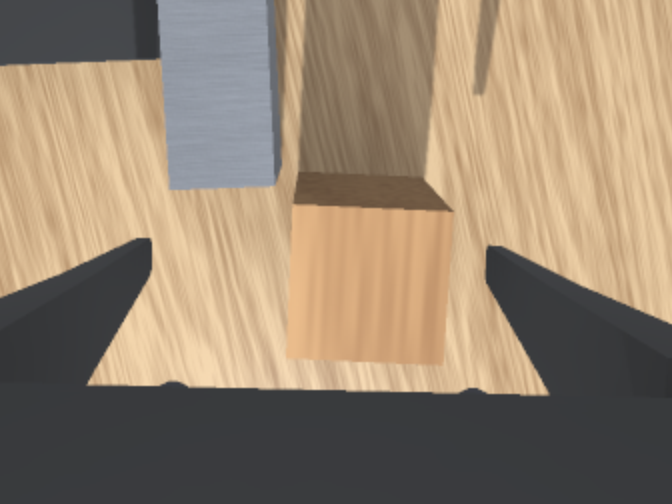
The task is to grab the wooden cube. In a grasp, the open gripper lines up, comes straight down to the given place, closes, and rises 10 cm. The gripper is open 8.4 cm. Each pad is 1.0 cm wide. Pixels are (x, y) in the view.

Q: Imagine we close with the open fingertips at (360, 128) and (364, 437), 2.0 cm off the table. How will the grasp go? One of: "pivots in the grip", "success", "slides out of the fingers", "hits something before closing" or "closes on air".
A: success
